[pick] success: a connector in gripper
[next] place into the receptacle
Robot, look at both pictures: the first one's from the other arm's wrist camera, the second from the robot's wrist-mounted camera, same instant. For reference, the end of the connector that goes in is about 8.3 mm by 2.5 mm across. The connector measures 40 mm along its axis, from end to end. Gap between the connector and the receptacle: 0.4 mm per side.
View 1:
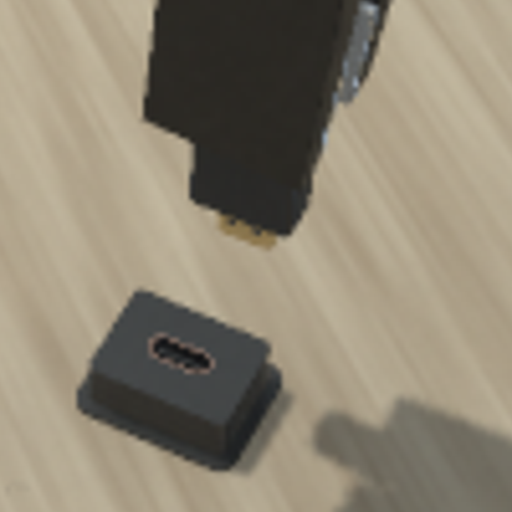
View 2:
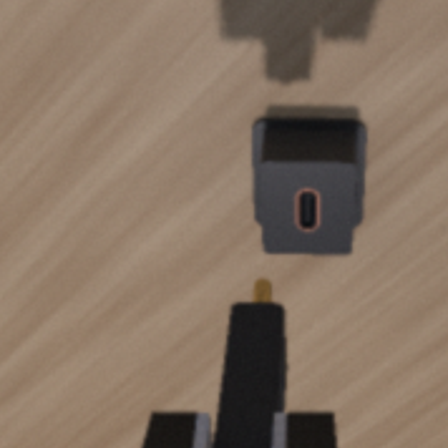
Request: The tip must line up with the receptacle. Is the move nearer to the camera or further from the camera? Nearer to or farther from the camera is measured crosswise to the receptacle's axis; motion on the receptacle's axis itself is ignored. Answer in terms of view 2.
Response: further

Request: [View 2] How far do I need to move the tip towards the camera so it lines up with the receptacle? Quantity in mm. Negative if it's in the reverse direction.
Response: -6

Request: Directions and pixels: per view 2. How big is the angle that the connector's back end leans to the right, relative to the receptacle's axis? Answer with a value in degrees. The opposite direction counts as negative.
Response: -1
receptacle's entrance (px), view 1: x=180, y=355
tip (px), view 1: x=246, y=235
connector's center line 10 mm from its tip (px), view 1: x=250, y=187
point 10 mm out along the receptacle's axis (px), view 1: x=180, y=313
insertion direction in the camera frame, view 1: [0.00, 0.60, 0.80]
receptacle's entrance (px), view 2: x=307, y=210
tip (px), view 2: x=263, y=296
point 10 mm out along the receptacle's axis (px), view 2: x=306, y=254
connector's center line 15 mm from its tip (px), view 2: x=255, y=383
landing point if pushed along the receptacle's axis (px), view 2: x=272, y=180
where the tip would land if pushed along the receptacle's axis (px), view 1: x=240, y=342
